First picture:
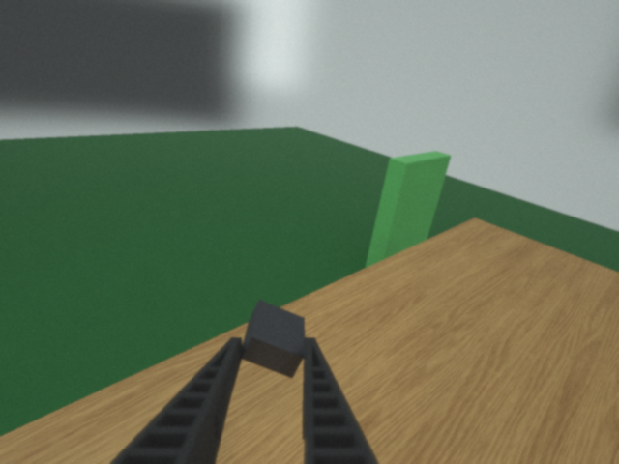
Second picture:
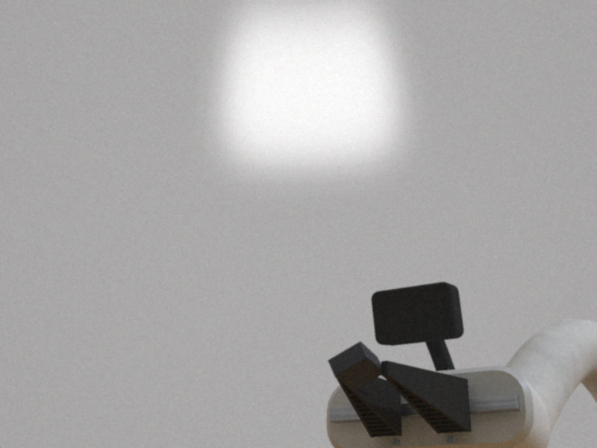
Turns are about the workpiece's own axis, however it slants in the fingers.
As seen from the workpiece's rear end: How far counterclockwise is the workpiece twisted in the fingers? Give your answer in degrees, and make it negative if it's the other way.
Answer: -25
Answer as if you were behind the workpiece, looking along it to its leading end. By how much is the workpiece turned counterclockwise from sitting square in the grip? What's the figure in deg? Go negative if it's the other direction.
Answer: -25
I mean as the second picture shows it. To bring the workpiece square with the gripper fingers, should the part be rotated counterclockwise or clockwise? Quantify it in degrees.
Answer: 25 degrees clockwise
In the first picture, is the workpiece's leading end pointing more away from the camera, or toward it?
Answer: away
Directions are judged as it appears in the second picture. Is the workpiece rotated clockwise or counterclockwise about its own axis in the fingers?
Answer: counterclockwise
